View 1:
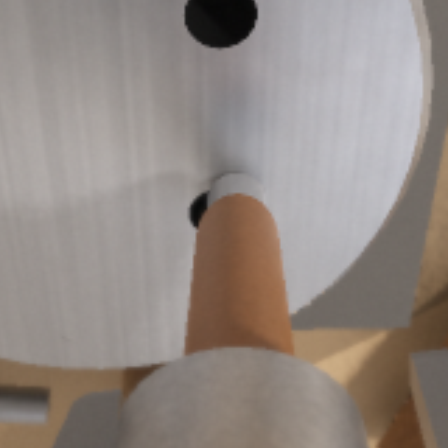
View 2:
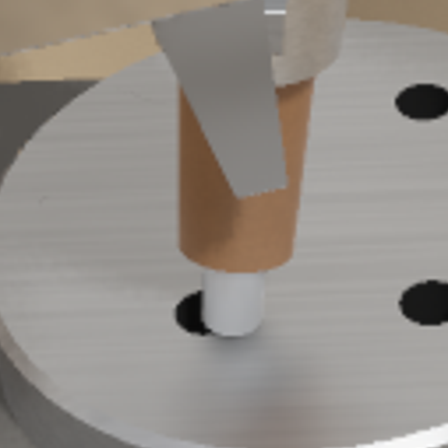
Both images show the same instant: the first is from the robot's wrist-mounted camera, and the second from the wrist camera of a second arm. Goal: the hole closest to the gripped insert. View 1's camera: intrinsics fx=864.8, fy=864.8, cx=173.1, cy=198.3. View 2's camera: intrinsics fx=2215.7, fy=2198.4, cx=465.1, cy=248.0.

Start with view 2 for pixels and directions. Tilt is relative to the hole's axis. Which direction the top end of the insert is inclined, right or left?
It is inclined to the right.

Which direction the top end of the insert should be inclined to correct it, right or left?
It should be inclined to the left.

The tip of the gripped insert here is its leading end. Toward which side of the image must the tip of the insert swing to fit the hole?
Right

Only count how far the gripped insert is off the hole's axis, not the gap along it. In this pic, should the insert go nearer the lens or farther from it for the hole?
Farther

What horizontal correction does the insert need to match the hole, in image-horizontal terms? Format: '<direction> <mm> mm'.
left 2.2 mm

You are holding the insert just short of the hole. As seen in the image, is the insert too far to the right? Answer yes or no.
Yes
